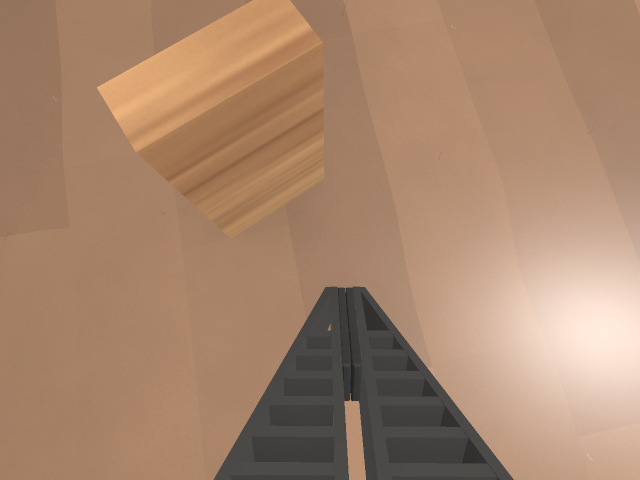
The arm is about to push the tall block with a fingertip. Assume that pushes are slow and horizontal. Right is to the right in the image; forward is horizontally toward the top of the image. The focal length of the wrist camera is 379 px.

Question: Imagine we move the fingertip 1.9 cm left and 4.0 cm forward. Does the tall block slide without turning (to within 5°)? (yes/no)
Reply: no
